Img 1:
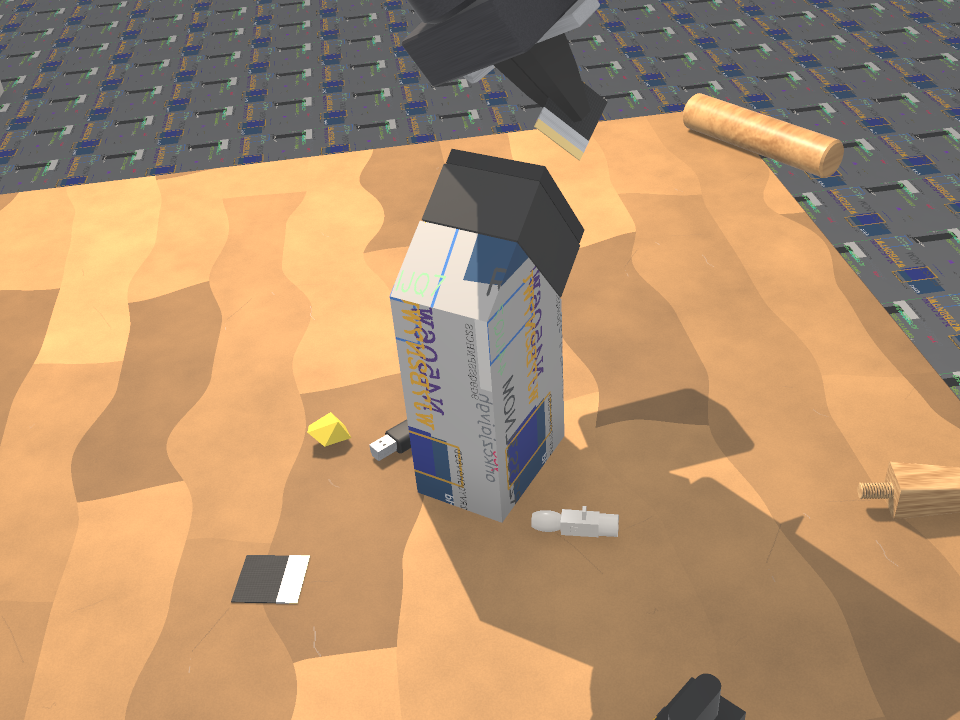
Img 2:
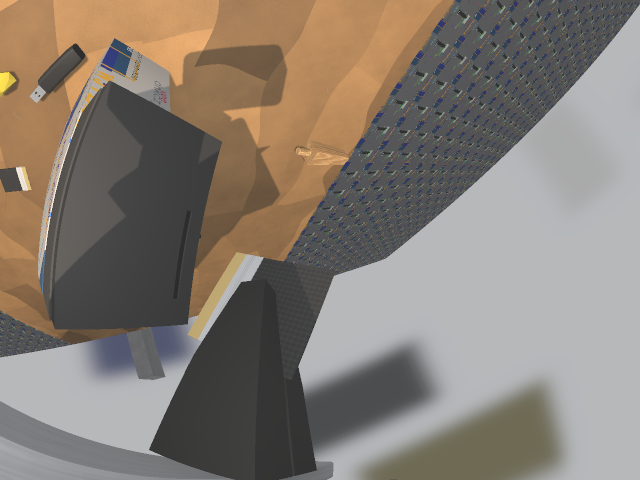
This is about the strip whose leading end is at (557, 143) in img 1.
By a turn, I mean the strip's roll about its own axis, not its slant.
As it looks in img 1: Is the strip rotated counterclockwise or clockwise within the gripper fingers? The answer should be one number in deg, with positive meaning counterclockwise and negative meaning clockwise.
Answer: -0.1
